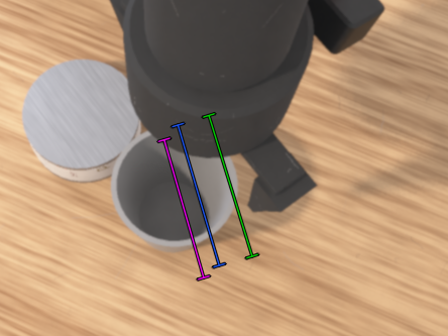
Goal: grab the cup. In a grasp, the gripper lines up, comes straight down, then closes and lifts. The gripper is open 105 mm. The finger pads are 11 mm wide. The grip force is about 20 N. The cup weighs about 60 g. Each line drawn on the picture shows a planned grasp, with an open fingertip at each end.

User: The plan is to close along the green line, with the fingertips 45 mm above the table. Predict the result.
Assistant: It slips out as the fingers close.
